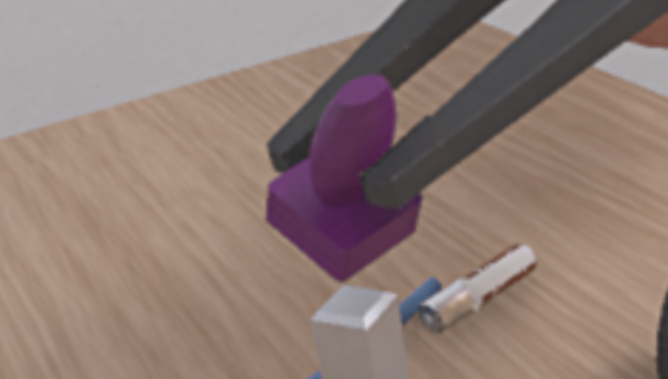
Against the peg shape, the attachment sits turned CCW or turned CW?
CW

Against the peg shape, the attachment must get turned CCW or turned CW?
CCW

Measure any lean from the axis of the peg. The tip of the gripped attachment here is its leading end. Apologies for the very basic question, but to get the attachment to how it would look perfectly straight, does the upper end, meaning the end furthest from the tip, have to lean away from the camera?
Yes

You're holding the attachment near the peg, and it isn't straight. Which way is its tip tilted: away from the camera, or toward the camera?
away

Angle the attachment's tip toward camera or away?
toward

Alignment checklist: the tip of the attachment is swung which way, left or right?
left

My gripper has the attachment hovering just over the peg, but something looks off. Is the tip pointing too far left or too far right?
Too far left.
